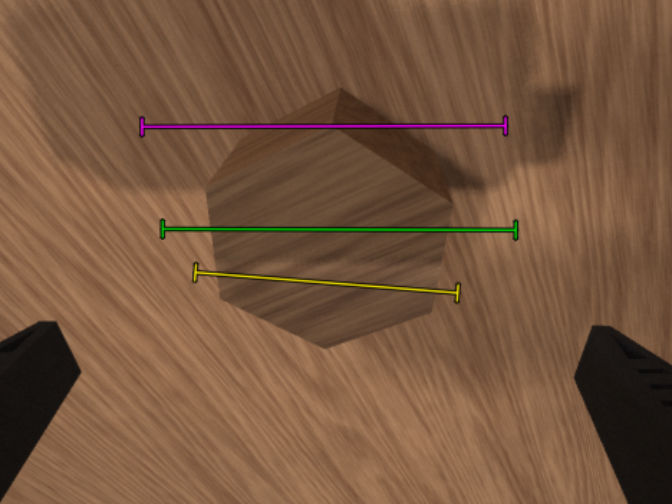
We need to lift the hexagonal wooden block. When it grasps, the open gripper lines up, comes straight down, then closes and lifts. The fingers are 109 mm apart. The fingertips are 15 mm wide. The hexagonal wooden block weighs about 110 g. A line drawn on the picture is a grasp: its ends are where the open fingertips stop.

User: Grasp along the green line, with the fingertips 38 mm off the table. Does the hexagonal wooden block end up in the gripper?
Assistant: Yes
